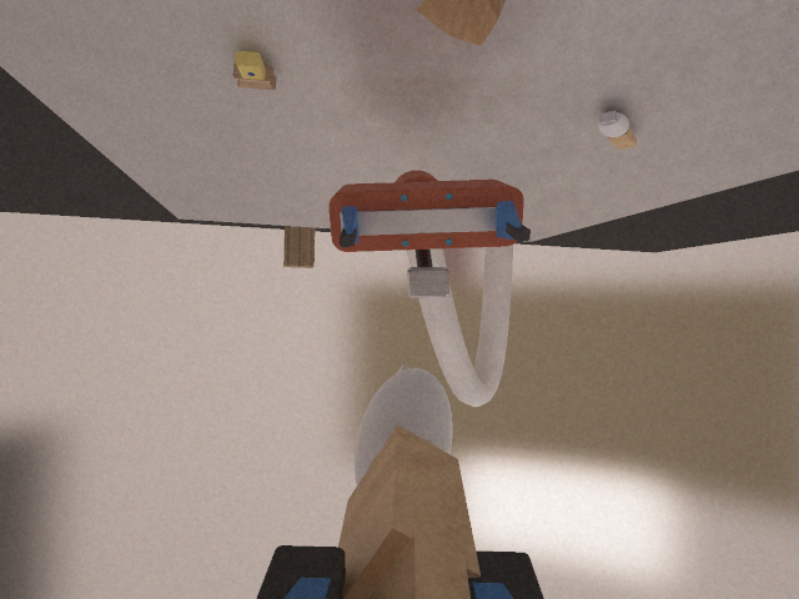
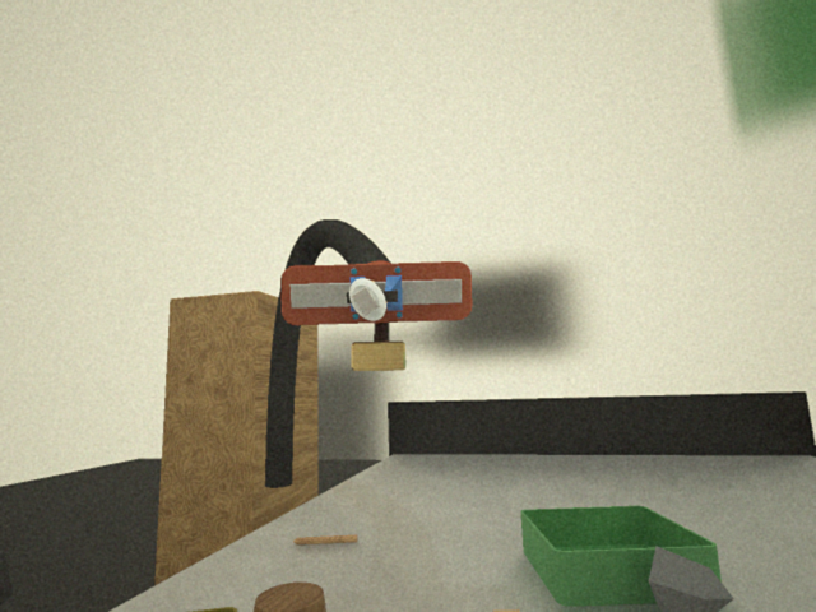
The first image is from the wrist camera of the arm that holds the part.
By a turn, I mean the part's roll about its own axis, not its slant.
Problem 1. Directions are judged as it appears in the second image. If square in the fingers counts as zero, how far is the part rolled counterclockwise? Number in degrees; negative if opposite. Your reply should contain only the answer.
30

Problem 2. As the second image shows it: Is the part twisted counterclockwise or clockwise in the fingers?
counterclockwise

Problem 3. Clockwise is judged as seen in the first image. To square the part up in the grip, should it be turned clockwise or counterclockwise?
counterclockwise
